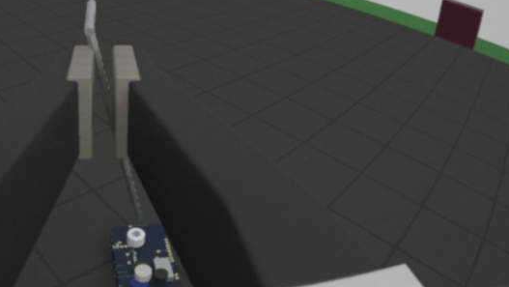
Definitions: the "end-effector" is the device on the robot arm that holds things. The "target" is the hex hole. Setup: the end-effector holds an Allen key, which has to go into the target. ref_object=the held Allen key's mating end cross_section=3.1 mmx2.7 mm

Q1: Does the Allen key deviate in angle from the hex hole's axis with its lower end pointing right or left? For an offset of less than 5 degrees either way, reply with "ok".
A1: right
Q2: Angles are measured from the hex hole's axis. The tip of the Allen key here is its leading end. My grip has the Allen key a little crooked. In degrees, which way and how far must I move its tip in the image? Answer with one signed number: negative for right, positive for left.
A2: 13.5°
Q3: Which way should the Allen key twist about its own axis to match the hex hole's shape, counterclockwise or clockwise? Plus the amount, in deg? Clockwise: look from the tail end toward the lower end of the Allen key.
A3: Hard to tell from this view: somewhere between 3.0 degrees clockwise and 42.0 degrees counterclockwise. A closer look or another angle would help.
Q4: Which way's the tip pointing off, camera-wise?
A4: Away from the camera.
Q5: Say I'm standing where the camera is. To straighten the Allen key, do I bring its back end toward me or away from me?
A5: Away
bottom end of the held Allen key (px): [138, 217]
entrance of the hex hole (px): [136, 233]
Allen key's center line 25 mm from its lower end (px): [126, 171]
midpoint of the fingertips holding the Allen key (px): [103, 80]
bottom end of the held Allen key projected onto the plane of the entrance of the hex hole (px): [137, 235]
